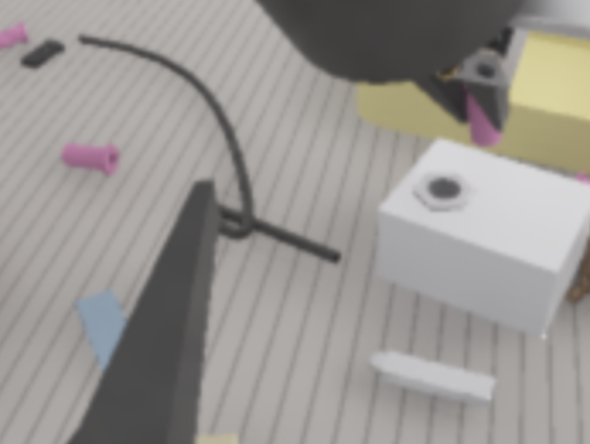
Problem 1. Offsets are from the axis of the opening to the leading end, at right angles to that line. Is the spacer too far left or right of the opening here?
right
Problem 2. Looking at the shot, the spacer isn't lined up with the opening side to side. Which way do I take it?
Left
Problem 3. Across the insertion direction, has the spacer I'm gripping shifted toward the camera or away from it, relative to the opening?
It has shifted toward the camera.
